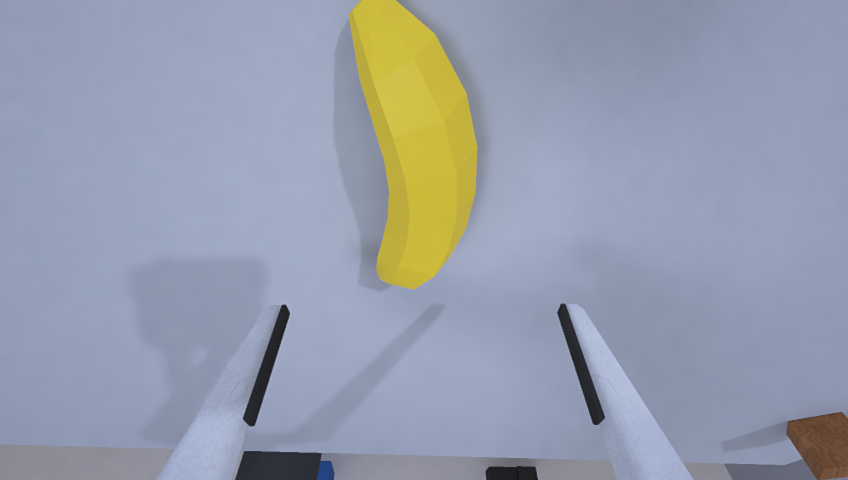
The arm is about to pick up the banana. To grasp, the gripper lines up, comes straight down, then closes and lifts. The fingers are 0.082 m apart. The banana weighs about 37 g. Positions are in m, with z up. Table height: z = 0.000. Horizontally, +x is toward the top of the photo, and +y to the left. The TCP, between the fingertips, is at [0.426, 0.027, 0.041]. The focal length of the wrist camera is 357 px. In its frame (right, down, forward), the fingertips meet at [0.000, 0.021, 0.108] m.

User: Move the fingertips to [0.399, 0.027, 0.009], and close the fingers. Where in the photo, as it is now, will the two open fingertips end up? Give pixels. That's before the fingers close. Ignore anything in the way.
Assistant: [326, 282] and [521, 281]

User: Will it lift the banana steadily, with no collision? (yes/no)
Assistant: no

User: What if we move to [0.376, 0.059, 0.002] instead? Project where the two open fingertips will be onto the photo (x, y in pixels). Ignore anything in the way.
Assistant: [271, 300] and [442, 299]

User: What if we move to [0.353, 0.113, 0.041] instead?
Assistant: [139, 404] and [324, 403]

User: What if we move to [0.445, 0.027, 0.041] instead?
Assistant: [269, 266] and [577, 265]

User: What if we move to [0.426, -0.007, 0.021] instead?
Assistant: [403, 258] and [640, 257]

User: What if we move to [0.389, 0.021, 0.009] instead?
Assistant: [345, 295] and [531, 294]

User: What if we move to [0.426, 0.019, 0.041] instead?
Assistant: [316, 308] and [585, 307]

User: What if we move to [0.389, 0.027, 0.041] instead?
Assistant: [314, 366] and [532, 365]
